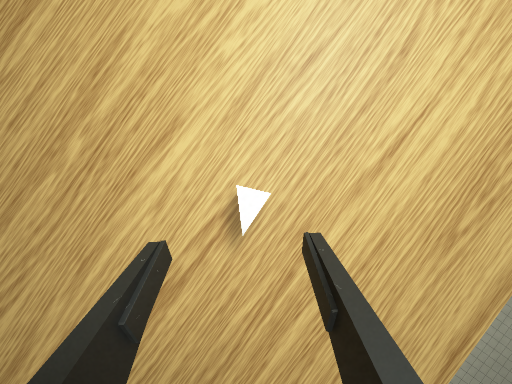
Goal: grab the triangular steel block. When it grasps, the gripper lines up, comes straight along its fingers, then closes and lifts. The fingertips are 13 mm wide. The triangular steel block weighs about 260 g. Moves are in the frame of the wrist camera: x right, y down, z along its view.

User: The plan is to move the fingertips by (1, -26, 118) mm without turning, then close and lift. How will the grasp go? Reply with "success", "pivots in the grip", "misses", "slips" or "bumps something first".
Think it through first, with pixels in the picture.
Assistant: Open fingertips: (218, 193) and (278, 190)
Their height above the table: 33 mm
Way in: clear.
The fingers overlap it by 7 mm from their tips.
Width at the pads: 36 mm
Once gripped, the pads press on it about 5° from head-on.
Weight: about 260 g
Center of mass: (250, 203)
The pads can hold that.
Answer: success

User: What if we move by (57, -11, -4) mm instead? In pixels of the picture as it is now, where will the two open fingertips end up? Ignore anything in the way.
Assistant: (290, 227) and (428, 219)

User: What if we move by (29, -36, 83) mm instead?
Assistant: (242, 182) and (313, 178)
